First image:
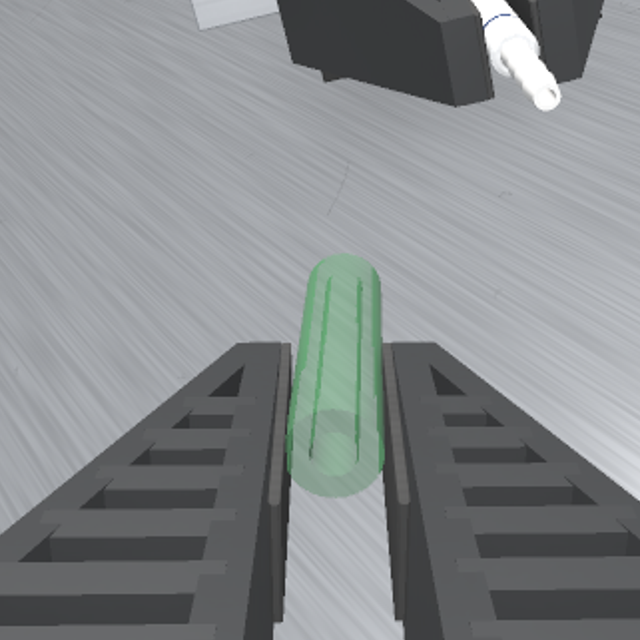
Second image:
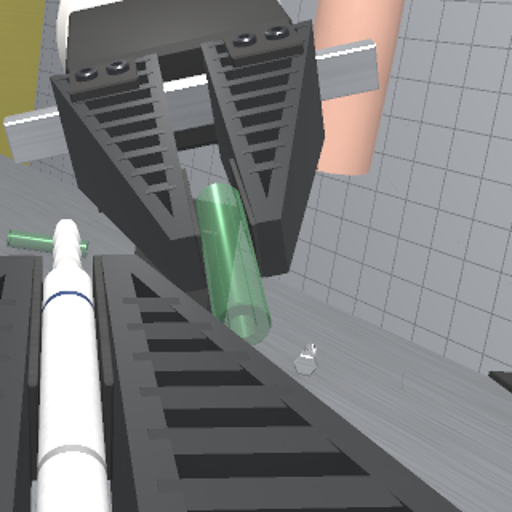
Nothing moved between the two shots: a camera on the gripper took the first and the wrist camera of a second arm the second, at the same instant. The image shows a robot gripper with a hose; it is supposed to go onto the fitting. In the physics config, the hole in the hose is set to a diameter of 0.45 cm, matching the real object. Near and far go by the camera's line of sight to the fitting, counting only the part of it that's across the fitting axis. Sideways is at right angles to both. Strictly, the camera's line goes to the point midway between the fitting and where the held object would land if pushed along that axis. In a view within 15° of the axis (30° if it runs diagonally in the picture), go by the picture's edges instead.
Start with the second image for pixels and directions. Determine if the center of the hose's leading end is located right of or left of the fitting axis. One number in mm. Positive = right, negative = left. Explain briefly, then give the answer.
Leading end at (242, 326), fitting at (66, 228)
Gap along the axis ≈ 0.9 mm
Pushed straight on, it lands at (244, 329)
Its miss has a component of 151.3 px right
Scale that way ≈ 6.37 px/mm
Offset = 151.3 / 6.37 = 23.8 mm
So: 23.8

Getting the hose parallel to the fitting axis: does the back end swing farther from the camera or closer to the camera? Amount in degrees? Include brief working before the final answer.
Leading end at (242, 326)
30 mm back along its center line: (224, 231)
If it were straight, that would be at (213, 247)
The difference has a component of 13.5 px closer to the camera
At about 4.67 px/mm, that's 13.5 / 4.67 = 2.9 mm
Its back end leans asin(2.9 / 30) = 6° that way, so its leading end points farther from the camera
So: farther, 6°

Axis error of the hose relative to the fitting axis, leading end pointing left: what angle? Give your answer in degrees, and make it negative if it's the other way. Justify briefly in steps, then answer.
Leading end at (242, 326)
30 mm back along its center line: (224, 231)
If it were straight, that would be at (213, 247)
The difference has a component of 13.5 px right
At about 5.23 px/mm, that's 13.5 / 5.23 = 2.6 mm
Its back end leans asin(2.6 / 30) = 5° that way, so its leading end points left
So: 5

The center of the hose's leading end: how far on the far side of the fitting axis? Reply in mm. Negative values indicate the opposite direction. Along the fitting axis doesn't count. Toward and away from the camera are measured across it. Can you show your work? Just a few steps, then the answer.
The second image: leading end at (242, 326), fitting at (66, 228)
The first image: leading end at (344, 287), fitting at (547, 97)
Let g be the gap along the axis, d the offset away from the second image's camera, and s the offset to the right in the second image
s ≈ 23.7 mm
In the second image it looks -16.5 mm out along the axis: 0.41 g - 0.89 d + 0.19 s = -16.5
In the first image it looks 3.8 mm out along the axis: 0.38 g + 0.72 d - 0.58 s = 3.8
Solving: g = 0.8 mm, d = 24.0 mm
So: 24.0
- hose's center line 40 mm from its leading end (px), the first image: (334, 447)
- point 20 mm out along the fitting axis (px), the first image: (591, 157)
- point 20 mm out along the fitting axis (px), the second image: (65, 181)
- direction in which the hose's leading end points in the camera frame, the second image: [-0.03, 0.49, -0.87]
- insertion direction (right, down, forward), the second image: [0.03, 0.39, -0.92]
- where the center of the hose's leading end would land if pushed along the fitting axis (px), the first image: (343, 284)
